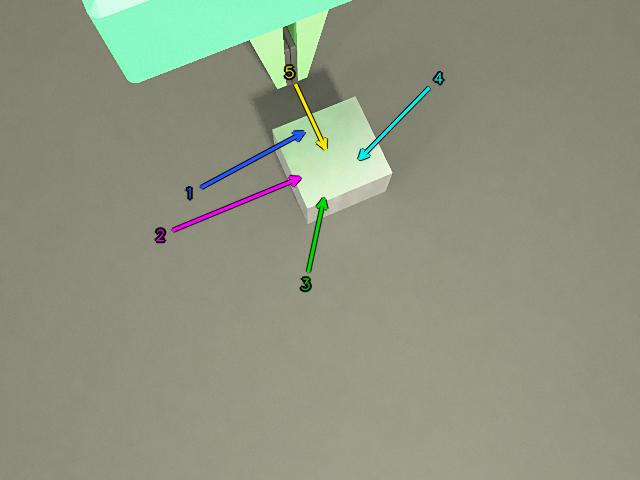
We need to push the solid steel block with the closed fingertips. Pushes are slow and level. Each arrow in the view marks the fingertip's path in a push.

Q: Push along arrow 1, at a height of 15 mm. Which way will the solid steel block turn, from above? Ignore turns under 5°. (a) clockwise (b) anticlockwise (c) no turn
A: a

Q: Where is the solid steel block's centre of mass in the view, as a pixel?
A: (331, 161)
